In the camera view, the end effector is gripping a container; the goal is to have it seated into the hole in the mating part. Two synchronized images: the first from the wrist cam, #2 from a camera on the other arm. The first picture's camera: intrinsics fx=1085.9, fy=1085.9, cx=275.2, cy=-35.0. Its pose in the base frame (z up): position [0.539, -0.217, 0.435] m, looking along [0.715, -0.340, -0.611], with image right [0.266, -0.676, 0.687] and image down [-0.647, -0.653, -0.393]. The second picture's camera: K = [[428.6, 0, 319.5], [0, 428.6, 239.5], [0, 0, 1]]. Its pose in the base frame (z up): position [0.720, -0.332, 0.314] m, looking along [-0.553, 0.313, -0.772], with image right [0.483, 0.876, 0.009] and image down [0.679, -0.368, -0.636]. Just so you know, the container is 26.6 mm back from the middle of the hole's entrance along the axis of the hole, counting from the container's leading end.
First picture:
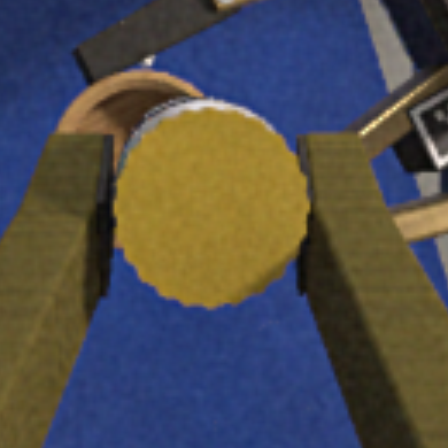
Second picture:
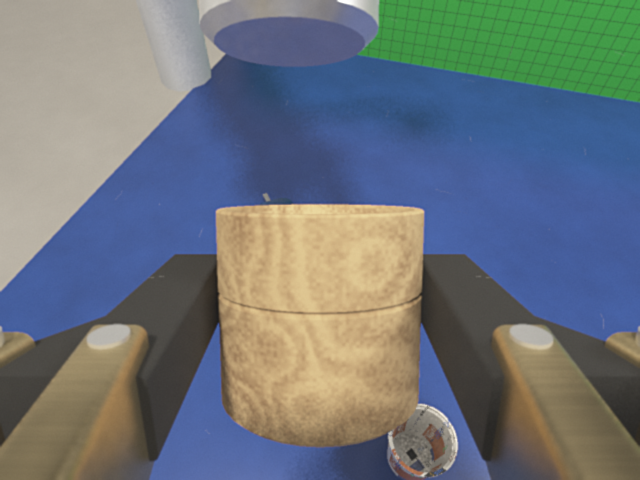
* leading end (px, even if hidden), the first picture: [192, 170]
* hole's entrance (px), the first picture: [140, 160]
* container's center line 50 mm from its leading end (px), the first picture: [207, 197]
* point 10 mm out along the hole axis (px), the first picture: [140, 163]
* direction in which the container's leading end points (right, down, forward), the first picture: [-0.12, 0.11, 0.99]
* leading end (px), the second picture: [290, 45]
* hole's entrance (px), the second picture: [319, 208]
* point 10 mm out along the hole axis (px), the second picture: [319, 154]
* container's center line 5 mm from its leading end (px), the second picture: [290, 13]
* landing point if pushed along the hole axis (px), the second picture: [291, 211]
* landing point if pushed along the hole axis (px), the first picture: [187, 160]

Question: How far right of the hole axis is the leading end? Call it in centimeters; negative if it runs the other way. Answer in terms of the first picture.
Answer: 1.01

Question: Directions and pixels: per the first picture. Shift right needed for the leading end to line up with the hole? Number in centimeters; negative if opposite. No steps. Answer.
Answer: -1.01
